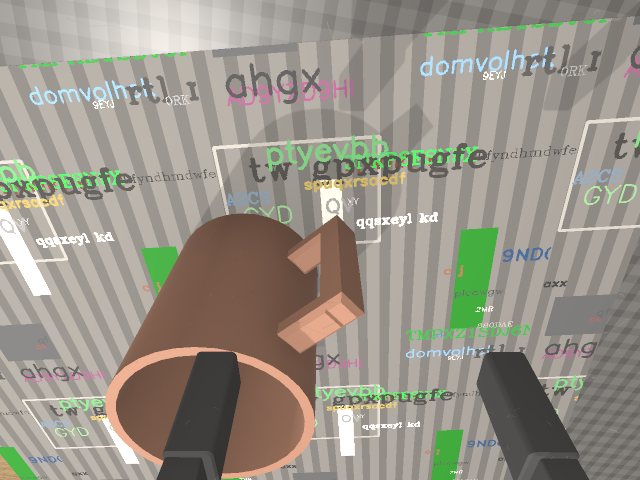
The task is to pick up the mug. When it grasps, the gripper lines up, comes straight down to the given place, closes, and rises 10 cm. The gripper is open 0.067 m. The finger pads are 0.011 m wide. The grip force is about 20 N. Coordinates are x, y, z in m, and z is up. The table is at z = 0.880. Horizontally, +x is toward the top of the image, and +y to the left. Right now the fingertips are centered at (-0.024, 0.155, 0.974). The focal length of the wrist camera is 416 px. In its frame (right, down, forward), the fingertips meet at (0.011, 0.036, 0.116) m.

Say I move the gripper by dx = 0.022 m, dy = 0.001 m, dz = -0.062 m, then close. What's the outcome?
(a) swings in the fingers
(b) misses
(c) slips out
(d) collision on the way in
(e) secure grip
b
